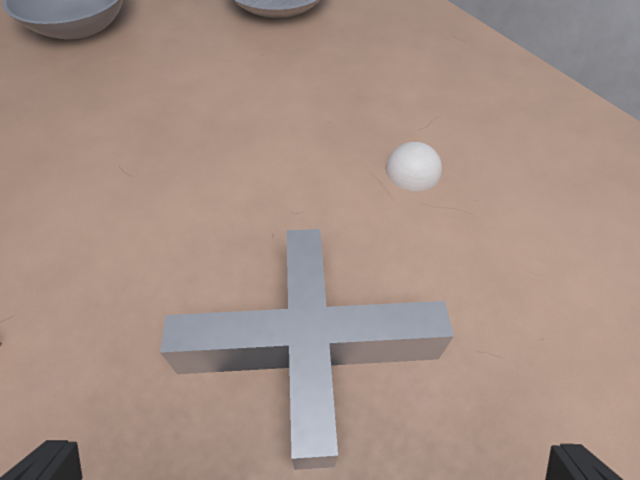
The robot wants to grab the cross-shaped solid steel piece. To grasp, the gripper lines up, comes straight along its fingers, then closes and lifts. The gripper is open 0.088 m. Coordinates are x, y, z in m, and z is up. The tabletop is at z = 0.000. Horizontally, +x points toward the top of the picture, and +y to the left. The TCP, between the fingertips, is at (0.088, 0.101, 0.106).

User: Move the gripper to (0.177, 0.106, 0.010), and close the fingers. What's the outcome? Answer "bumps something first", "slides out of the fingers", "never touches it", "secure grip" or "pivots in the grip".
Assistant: bumps something first

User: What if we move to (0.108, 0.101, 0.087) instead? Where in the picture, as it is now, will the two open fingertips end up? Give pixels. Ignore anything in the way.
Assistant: (138, 381) and (491, 384)
